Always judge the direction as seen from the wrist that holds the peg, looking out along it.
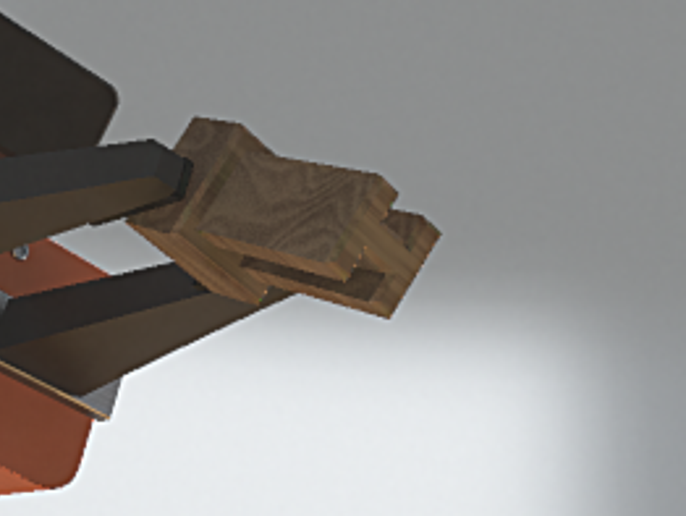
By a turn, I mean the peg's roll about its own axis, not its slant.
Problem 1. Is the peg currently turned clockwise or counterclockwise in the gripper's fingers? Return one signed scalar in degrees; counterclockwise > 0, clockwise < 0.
6

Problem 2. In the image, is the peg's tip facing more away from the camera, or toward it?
Toward
